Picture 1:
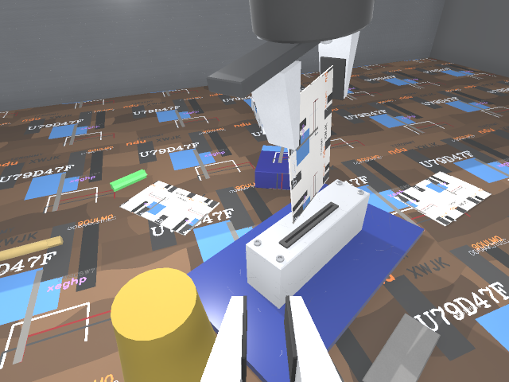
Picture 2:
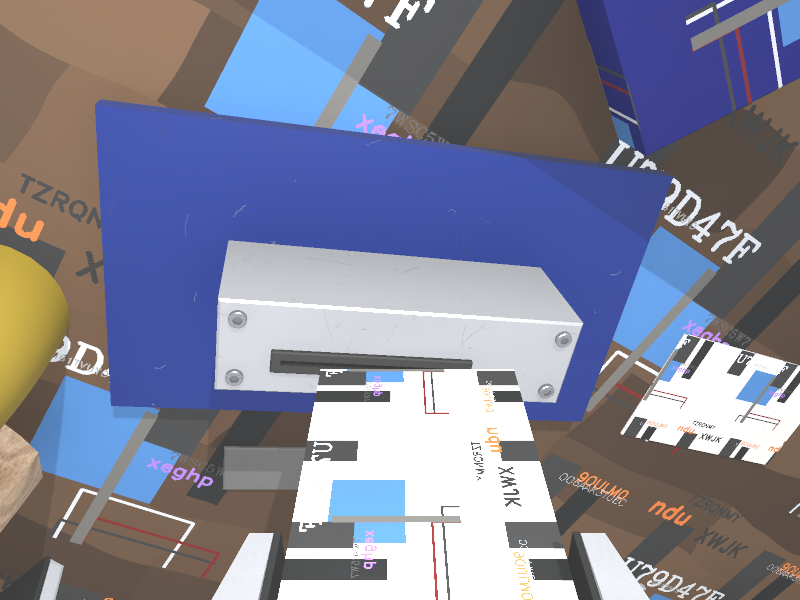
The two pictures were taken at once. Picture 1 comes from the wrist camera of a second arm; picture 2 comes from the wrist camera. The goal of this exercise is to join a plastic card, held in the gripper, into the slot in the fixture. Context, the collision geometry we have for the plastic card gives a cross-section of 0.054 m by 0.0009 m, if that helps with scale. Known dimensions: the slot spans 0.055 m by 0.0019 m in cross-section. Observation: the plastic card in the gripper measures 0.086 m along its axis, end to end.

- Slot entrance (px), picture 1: (310, 222)
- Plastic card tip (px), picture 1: (312, 199)
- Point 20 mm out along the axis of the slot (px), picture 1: (313, 199)
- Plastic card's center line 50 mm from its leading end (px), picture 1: (311, 140)
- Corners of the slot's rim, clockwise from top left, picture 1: (284, 241), (331, 204), (333, 205), (287, 242)
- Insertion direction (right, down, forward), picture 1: [0.02, 0.83, 0.56]
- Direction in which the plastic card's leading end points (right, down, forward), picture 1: [0.13, 0.75, 0.64]
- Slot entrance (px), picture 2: (373, 367)
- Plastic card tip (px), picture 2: (417, 369)
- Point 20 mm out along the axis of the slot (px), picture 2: (382, 410)
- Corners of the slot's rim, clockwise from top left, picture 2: (282, 360), (461, 369), (460, 374), (281, 365)
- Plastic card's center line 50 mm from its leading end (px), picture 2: (423, 503)
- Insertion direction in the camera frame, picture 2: [-0.15, -0.49, 0.86]
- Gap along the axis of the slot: 11.0 mm
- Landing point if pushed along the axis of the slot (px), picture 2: (410, 348)
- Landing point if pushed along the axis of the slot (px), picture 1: (310, 211)
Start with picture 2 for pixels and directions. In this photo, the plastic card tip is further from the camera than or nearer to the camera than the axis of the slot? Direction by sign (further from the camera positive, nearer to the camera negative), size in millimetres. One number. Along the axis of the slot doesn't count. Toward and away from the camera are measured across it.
-3.5
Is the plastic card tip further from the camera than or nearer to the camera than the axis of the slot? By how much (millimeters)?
Nearer, 3.5 mm
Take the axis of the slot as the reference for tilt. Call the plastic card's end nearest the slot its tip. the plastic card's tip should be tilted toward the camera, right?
yes
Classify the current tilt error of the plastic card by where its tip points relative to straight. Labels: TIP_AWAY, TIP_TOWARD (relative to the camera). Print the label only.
TIP_AWAY
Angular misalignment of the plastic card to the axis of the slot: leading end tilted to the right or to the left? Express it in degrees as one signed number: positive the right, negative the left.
+8
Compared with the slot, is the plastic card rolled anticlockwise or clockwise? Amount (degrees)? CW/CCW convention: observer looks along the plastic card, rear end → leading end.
Anticlockwise, 9°
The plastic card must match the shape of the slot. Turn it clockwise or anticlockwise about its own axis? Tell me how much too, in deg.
Clockwise, 9°
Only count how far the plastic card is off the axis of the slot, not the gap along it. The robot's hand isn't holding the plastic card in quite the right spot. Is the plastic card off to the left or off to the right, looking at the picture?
It's off to the right.
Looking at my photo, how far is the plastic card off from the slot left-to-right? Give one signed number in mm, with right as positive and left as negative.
+12.0 mm
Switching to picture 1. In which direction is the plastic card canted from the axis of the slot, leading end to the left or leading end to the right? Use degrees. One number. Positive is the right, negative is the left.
+5
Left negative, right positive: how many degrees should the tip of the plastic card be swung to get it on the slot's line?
-5°
